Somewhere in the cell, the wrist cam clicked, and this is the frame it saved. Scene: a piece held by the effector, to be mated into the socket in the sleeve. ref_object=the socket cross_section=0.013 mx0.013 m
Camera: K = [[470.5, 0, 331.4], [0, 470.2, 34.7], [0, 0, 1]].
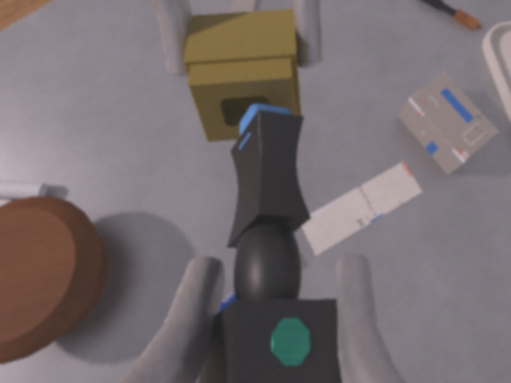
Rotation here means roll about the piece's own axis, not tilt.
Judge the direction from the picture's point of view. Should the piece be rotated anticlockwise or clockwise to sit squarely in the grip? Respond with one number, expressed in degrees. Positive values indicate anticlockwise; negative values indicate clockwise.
27

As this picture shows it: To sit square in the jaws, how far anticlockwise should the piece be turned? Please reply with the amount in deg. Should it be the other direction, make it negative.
27

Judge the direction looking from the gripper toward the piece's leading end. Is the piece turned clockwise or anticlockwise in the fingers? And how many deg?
Clockwise, 27 degrees

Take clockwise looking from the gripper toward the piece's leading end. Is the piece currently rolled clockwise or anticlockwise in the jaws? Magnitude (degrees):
Clockwise, 27 degrees

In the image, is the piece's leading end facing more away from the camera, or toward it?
Away
